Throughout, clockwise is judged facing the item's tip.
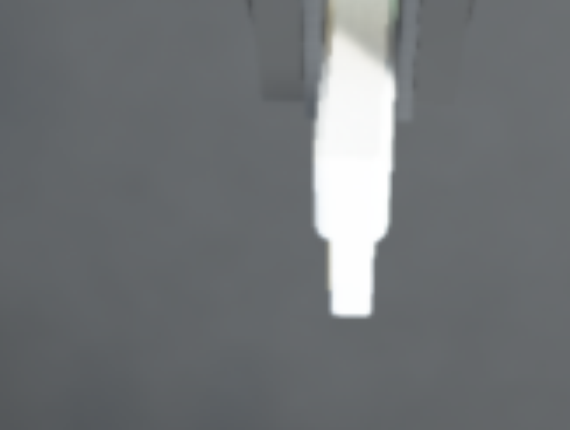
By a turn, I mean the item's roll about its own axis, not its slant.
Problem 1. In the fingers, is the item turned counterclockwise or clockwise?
Counterclockwise
